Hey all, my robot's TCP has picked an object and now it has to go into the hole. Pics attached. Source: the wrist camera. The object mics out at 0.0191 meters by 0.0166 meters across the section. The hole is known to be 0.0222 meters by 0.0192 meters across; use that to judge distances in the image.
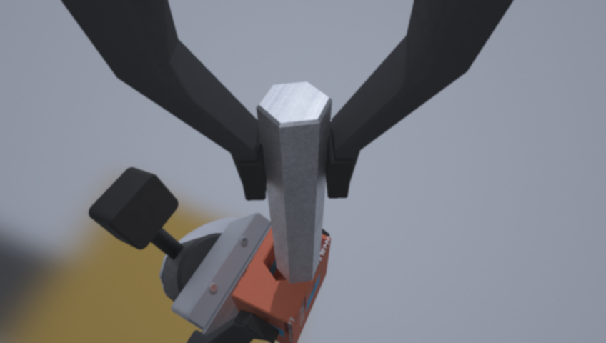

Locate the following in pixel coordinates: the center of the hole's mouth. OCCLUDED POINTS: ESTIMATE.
(286, 259)

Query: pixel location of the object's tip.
(298, 264)

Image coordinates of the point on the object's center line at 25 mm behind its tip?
(297, 235)

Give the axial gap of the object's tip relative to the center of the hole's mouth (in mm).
10.1

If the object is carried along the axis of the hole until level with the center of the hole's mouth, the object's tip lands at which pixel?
(298, 273)

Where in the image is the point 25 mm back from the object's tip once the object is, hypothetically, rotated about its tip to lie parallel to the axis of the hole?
(297, 238)

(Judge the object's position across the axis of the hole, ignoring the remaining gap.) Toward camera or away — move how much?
7.3 mm away from the camera.

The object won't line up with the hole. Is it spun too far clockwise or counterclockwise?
It's spun 4° too far counterclockwise.

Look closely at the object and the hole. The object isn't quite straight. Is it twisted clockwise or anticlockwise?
anticlockwise

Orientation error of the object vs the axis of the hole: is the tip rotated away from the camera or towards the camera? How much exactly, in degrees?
2° towards

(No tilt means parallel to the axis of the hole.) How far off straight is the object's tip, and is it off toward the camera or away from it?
2°, toward the camera

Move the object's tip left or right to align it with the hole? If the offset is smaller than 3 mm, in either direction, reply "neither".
Left

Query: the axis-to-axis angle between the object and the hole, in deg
2
